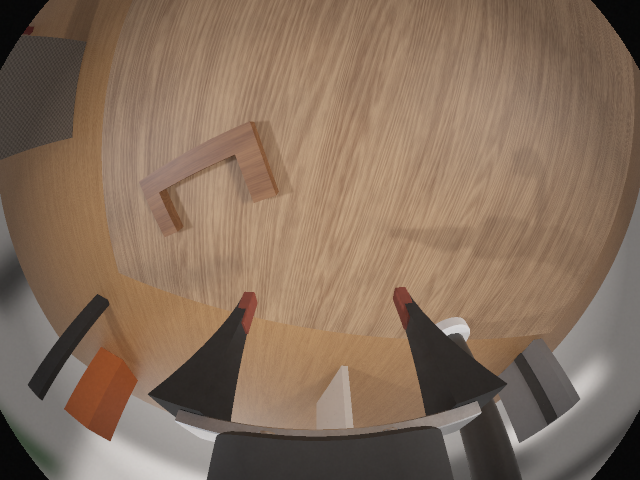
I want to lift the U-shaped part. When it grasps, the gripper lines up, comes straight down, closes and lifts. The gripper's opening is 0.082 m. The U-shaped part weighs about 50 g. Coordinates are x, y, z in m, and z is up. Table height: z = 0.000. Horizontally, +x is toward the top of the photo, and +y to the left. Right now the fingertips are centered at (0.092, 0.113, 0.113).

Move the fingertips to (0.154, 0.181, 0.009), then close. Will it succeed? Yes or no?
No

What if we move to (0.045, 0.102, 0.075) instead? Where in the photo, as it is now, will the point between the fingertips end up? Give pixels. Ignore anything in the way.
(335, 309)

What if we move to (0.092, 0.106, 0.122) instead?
(338, 307)

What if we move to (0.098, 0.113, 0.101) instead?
(324, 277)

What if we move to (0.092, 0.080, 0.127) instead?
(385, 311)
